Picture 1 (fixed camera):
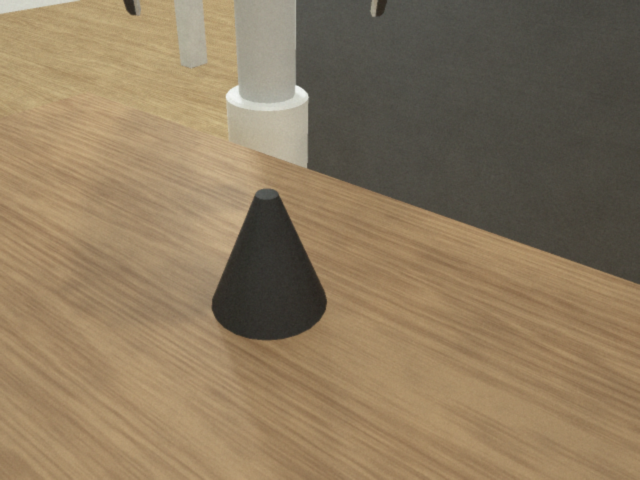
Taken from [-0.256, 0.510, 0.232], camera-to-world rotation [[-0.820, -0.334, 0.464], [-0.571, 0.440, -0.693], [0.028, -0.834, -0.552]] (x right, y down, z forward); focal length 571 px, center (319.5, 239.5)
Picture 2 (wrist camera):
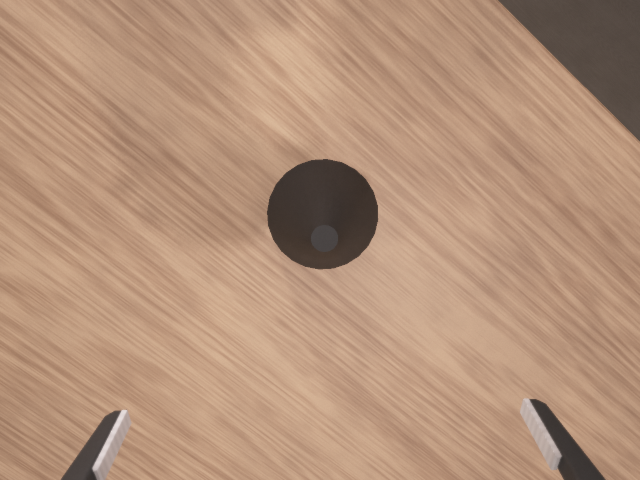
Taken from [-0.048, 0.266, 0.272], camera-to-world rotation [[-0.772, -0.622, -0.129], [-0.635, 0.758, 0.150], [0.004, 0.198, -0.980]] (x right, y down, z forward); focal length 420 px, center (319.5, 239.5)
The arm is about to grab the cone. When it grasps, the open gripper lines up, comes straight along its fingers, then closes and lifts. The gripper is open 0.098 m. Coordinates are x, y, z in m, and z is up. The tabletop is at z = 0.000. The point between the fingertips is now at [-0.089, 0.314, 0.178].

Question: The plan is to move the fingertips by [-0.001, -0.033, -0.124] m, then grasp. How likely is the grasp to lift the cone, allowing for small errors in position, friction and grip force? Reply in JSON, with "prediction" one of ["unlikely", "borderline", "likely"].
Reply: {"prediction": "likely"}
